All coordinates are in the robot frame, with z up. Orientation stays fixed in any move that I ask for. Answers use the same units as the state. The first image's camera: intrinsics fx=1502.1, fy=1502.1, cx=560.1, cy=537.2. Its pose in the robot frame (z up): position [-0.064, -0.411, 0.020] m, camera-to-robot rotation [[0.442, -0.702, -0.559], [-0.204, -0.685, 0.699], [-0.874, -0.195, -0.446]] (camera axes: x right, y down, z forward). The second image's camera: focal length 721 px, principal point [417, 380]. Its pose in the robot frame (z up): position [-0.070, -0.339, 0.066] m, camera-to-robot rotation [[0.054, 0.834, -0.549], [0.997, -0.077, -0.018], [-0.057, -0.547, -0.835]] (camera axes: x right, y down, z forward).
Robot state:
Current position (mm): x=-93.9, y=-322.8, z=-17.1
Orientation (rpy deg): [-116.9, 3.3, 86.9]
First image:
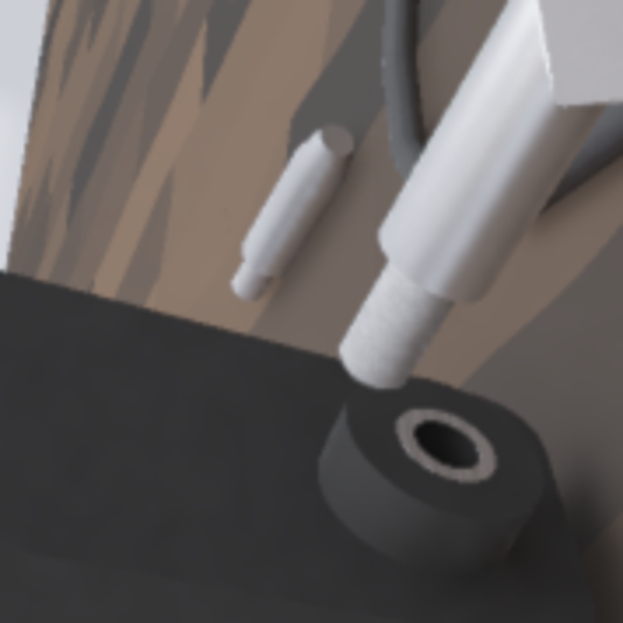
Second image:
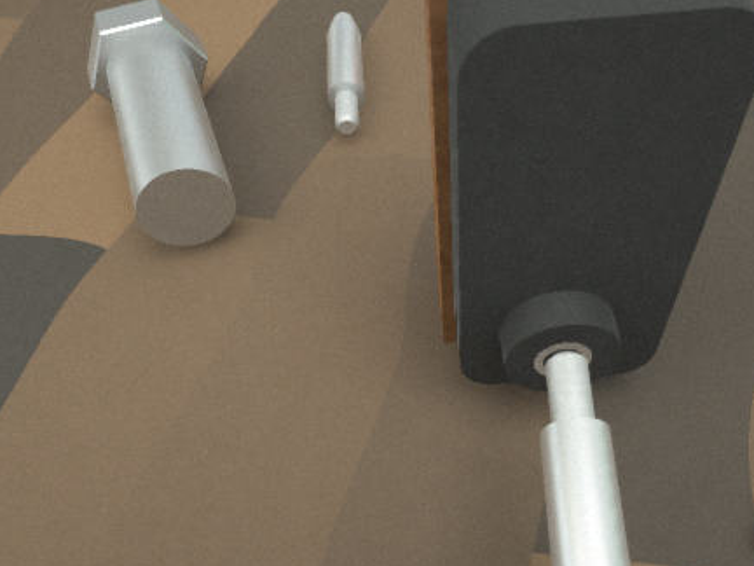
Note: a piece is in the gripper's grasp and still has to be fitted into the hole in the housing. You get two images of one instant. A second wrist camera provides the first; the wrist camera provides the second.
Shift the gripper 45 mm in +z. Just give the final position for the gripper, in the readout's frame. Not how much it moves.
x=-93.9, y=-322.8, z=27.9

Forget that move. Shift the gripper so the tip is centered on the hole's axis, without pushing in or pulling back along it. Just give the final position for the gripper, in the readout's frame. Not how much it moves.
x=-93.9, y=-321.1, z=-26.5
